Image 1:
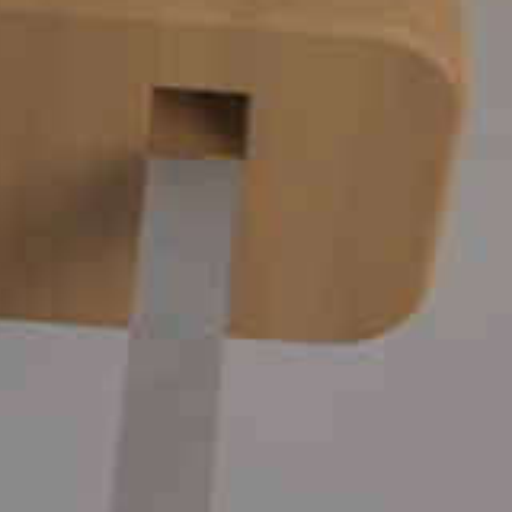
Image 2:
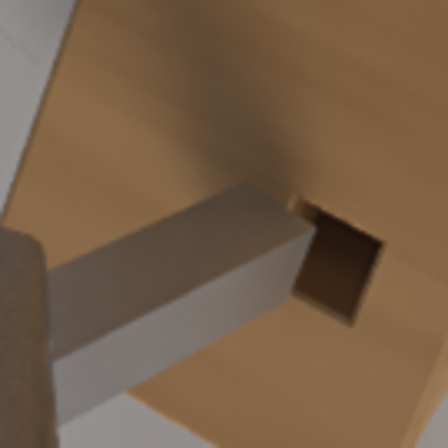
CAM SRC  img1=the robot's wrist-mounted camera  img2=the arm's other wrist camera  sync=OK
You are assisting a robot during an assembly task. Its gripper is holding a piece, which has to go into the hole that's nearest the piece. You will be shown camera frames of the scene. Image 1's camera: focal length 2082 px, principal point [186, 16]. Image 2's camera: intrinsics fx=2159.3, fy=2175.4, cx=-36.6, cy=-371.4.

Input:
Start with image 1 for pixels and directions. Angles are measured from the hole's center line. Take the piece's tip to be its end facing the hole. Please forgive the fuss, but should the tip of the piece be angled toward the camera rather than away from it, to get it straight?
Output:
No

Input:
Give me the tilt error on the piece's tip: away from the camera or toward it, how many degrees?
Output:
Toward the camera, 12°

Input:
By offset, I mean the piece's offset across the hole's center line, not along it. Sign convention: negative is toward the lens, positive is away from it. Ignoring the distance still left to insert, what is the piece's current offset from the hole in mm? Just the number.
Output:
4.9
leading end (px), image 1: [191, 179]
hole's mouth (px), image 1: [196, 126]
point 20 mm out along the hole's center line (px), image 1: [182, 309]
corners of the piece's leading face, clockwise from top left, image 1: [148, 152], [237, 160], [232, 204], [146, 197]
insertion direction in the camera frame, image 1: [0.06, -0.69, 0.72]
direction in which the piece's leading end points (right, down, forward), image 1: [0.08, -0.82, 0.57]
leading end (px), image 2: [268, 239]
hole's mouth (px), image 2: [322, 259]
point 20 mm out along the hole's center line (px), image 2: [246, 352]
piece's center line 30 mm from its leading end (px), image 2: [77, 335]
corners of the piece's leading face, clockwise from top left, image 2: [247, 179], [317, 226], [288, 300], [219, 251]
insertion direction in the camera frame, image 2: [0.46, -0.12, 0.88]
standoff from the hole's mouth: 0.0018 m
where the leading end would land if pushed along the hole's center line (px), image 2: [274, 232]
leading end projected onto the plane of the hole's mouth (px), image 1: [192, 164]

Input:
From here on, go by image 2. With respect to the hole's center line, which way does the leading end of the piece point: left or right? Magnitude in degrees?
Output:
right, 11 degrees

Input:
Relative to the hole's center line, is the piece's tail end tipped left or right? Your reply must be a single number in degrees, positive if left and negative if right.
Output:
+11

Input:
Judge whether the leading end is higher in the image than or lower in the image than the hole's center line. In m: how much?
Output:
higher, 0.0017 m

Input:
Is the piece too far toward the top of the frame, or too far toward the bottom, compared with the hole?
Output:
Too far toward the top

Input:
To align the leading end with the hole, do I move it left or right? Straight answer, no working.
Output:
right
